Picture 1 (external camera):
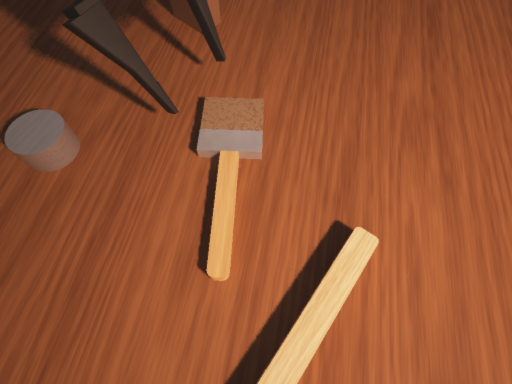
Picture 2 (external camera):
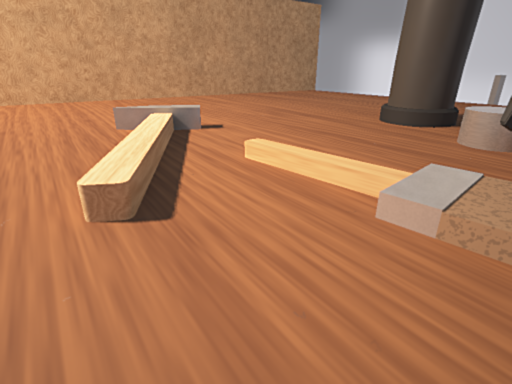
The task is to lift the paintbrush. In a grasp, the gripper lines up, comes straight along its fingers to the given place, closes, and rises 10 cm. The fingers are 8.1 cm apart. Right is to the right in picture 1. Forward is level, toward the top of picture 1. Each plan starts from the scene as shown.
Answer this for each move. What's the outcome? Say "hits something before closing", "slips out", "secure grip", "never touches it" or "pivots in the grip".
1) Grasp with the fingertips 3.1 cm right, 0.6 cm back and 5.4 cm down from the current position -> hits something before closing
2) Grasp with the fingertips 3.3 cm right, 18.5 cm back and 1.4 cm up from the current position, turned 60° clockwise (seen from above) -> never touches it
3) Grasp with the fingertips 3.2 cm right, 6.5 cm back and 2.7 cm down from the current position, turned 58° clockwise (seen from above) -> secure grip
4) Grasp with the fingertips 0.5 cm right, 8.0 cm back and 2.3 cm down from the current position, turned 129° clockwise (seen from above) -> hits something before closing
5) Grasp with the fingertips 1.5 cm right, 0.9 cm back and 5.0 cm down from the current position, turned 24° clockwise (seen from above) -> hits something before closing
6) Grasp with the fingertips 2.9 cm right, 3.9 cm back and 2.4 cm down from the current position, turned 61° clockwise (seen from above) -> secure grip
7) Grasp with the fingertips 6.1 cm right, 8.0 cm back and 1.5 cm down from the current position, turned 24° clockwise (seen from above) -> never touches it
